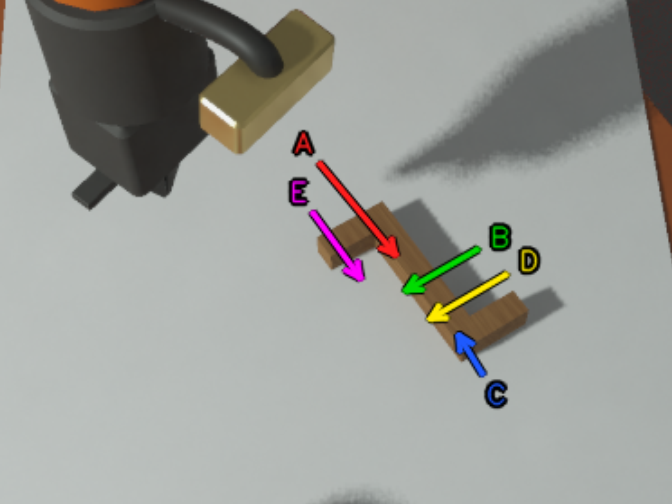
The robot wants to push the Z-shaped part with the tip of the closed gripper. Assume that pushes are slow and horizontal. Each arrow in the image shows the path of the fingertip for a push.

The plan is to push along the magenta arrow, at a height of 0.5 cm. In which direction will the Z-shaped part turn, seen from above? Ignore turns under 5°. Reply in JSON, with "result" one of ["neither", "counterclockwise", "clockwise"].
{"result": "counterclockwise"}
